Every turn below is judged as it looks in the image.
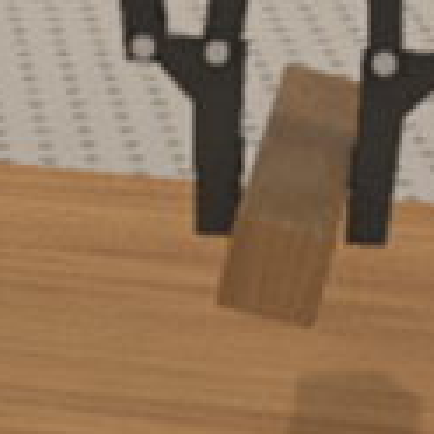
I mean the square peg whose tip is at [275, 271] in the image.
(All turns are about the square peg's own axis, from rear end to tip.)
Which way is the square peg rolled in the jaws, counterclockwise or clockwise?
clockwise
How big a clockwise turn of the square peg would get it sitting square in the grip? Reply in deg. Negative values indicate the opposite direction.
-11
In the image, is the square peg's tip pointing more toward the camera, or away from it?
toward
